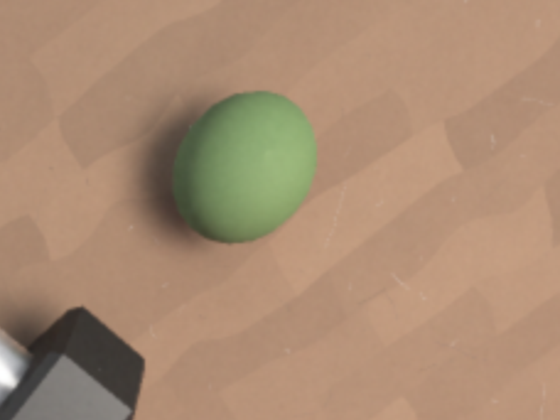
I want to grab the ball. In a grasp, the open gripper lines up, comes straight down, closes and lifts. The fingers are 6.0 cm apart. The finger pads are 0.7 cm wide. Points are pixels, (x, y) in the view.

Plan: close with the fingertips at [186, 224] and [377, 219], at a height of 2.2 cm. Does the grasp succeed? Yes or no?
No
